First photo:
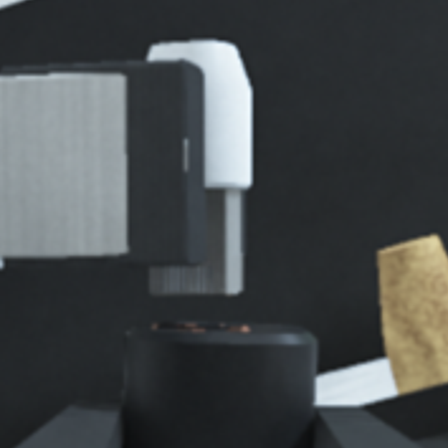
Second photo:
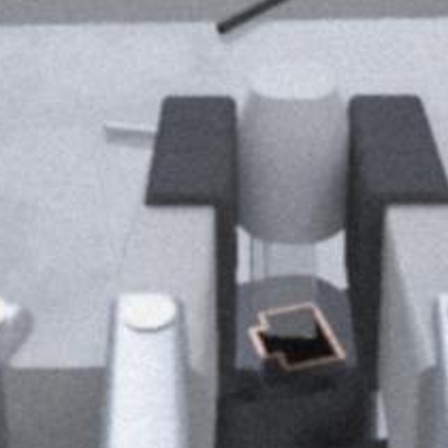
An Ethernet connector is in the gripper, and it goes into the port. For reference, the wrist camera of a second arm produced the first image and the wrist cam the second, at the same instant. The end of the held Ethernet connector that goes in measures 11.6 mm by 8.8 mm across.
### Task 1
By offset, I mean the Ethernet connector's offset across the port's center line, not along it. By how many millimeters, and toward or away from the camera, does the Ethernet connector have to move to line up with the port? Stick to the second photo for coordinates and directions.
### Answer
1 mm away from the camera.
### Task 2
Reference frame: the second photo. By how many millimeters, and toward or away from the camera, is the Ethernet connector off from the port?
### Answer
1 mm toward the camera.
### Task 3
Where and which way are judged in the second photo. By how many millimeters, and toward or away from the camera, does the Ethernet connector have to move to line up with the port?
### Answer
1 mm away from the camera.
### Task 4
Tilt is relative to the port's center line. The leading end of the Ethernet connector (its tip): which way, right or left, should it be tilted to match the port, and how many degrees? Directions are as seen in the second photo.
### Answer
Right, 2°
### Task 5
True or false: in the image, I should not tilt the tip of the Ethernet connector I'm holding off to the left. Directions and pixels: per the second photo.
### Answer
True
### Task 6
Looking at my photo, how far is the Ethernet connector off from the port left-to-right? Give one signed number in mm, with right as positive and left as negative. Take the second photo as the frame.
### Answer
-1 mm
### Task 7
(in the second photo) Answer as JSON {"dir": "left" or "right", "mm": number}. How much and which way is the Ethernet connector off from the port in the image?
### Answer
{"dir": "left", "mm": 1}
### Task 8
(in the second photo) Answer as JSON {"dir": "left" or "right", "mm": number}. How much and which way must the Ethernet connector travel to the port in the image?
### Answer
{"dir": "right", "mm": 1}
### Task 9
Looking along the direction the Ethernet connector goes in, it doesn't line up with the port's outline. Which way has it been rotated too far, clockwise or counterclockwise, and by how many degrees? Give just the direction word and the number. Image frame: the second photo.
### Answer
clockwise 20
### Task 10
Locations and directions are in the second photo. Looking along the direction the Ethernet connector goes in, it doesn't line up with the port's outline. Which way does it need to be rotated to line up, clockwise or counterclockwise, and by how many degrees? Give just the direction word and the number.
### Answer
counterclockwise 20
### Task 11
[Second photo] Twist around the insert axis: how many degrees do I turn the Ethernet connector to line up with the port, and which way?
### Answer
20°, counterclockwise
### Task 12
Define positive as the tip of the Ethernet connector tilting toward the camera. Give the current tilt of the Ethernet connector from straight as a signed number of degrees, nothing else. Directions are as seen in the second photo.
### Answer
-2
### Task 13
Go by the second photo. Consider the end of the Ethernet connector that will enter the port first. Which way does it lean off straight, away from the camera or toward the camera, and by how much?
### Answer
Away from the camera, 2°
